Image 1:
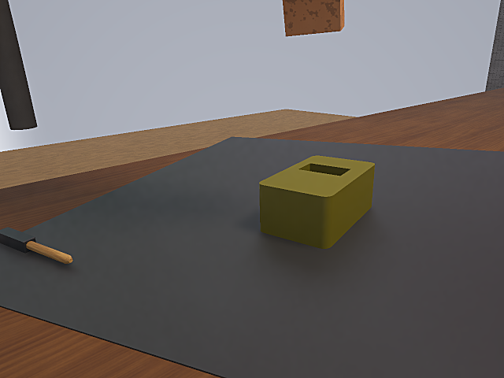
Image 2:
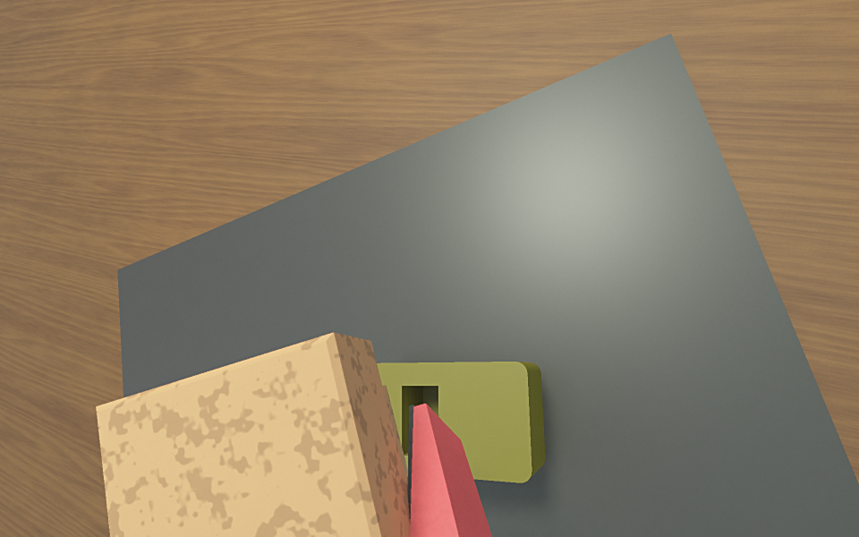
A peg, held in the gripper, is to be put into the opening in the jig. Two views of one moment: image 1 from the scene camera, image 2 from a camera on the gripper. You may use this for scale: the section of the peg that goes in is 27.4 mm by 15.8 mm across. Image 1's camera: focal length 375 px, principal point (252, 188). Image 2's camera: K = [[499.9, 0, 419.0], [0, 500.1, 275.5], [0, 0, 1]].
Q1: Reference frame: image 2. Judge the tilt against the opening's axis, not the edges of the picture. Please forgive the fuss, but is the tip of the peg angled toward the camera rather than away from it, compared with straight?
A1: No
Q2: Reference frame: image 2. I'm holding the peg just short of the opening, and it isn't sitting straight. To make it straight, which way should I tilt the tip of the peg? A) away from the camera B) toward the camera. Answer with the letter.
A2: B
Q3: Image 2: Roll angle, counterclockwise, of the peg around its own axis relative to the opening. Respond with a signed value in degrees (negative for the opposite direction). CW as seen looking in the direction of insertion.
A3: 15.5
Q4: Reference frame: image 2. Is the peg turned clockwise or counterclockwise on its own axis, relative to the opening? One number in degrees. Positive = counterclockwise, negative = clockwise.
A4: 15.5
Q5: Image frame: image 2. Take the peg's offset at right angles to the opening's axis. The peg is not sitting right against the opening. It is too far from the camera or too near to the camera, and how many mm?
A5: Too near to the camera, by 19.9 mm.
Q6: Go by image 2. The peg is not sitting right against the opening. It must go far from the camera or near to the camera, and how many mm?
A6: Far from the camera, by 19.9 mm.
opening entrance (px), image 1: (324, 169)
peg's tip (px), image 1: (315, 31)
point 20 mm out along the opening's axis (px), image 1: (325, 137)
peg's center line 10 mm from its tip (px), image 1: (314, 9)
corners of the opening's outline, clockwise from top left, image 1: (298, 169), (310, 163), (350, 169), (340, 175)
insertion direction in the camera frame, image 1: [0.03, 0.94, 0.33]
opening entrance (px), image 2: (420, 420)
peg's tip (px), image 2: (370, 446)
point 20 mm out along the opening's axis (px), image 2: (398, 425)
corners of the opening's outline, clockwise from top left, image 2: (401, 385), (438, 385), (439, 457), (401, 455)
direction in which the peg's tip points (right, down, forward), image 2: [0.20, 0.19, 0.96]
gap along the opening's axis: 78.7 mm
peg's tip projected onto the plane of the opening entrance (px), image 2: (467, 418)
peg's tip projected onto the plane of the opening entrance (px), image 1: (311, 178)
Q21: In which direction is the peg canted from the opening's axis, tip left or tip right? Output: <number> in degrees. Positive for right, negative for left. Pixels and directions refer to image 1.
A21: 4.5
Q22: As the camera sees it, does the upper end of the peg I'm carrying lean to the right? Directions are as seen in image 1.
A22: No
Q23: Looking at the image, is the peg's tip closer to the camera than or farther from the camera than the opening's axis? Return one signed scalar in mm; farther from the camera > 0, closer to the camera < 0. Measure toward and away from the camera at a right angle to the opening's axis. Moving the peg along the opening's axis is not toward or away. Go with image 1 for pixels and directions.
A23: -18.9
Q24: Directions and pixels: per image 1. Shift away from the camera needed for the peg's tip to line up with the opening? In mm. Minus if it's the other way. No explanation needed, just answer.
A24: 18.9
